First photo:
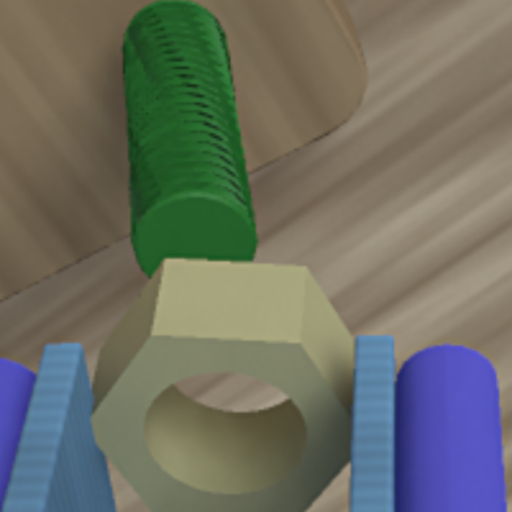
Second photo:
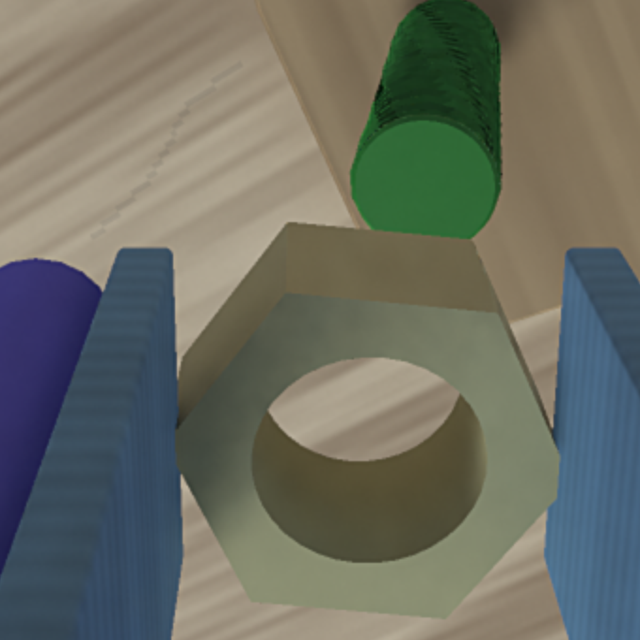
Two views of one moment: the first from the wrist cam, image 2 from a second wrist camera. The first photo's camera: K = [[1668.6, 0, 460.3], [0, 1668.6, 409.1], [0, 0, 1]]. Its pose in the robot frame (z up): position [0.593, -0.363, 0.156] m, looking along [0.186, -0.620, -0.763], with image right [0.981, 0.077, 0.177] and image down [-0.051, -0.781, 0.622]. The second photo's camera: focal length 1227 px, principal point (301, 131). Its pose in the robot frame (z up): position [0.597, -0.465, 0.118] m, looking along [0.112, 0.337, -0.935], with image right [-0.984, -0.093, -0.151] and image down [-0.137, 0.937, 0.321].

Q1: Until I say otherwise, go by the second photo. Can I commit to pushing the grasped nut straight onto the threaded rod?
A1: Not yet. Swing the grasped nut's back end 8.4 deg to the left and 2.5 deg away from the viewer, pivoting on its leading end. Move the grasped nut 1.7 mm to the right and 3.4 mm toward the viewer. Then guide it straight on.
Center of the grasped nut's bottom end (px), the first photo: (235, 353)
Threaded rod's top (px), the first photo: (195, 246)
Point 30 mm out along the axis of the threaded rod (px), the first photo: (220, 498)
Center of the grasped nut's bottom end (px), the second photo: (360, 371)
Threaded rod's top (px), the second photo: (424, 186)
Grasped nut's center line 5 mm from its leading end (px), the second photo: (365, 422)
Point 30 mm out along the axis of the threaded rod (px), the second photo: (383, 445)
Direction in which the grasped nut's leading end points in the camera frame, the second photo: [0.00, -0.30, 0.95]
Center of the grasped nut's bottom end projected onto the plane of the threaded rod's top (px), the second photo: (390, 228)
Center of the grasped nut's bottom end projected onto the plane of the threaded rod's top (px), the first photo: (218, 210)
